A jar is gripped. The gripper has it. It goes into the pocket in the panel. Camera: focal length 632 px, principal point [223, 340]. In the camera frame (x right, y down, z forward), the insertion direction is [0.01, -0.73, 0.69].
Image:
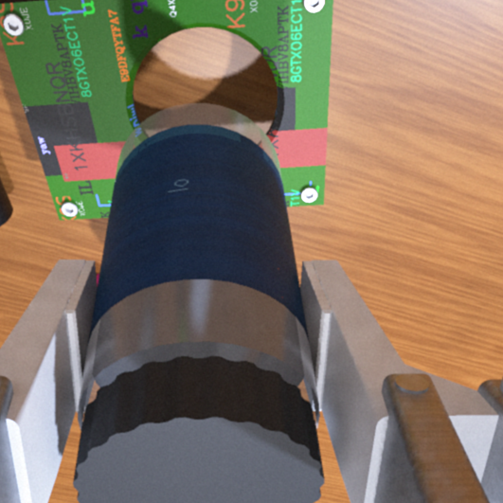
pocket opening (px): [205, 106]
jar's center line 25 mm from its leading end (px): [199, 232]
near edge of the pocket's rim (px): [209, 30]
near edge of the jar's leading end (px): [203, 107]
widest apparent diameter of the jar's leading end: 147 px
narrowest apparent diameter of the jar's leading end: 128 px
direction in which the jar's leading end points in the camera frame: [-0.03, -0.73, 0.69]
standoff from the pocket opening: 41 mm
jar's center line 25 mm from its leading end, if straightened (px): [195, 232]
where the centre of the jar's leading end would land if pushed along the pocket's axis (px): [203, 105]
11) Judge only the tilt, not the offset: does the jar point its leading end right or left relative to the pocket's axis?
left
